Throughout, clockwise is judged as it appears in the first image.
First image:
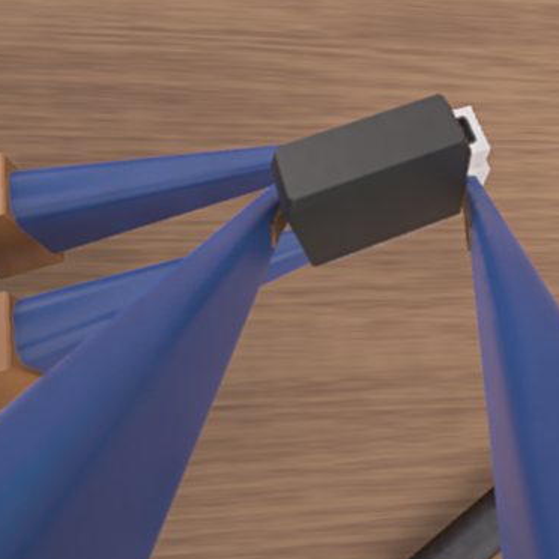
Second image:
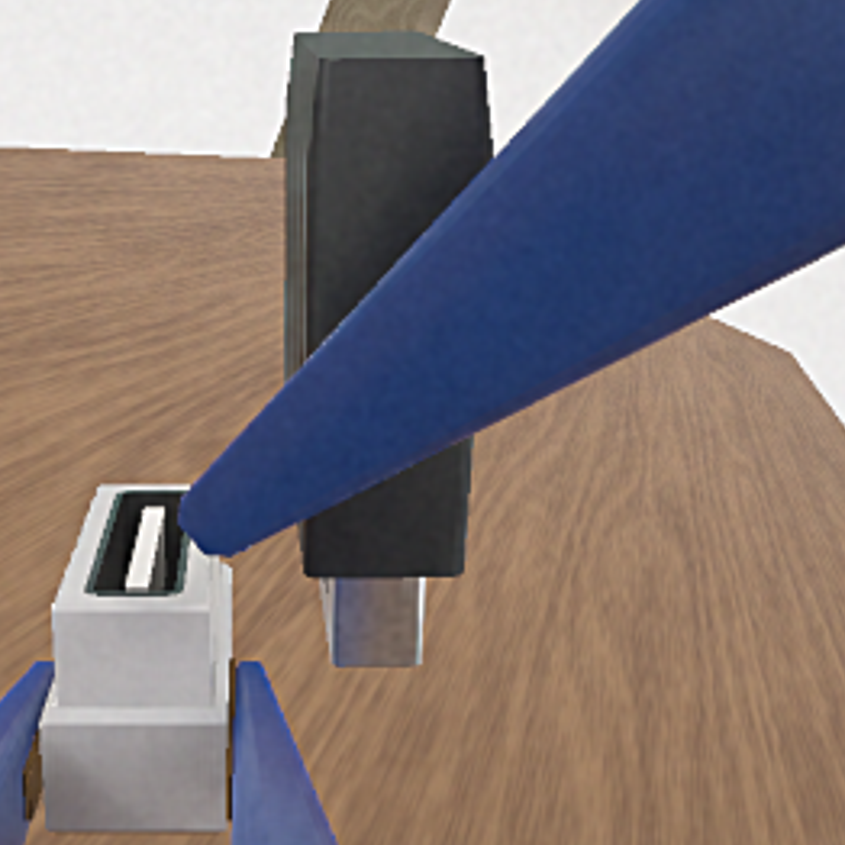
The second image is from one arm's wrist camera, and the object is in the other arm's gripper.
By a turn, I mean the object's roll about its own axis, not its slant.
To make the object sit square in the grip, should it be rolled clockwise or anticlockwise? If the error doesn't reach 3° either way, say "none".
Clockwise

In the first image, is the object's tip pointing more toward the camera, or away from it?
Away

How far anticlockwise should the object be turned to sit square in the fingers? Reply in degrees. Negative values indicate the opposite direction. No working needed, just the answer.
-22

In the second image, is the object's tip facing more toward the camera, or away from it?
Away
